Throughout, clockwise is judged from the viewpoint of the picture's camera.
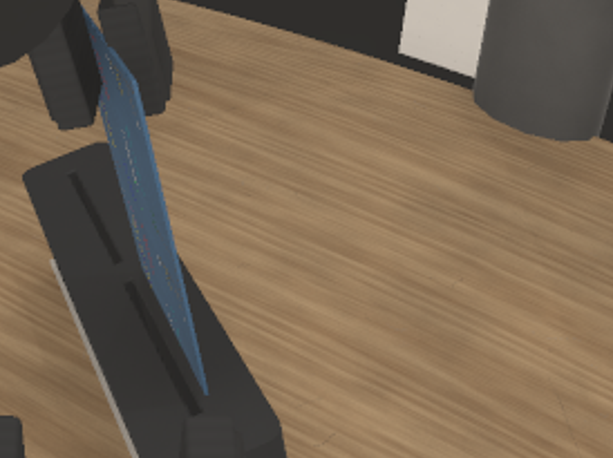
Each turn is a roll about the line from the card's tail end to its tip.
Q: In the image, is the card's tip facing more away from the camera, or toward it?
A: Away
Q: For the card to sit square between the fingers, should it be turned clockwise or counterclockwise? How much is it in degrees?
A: Clockwise, 21°
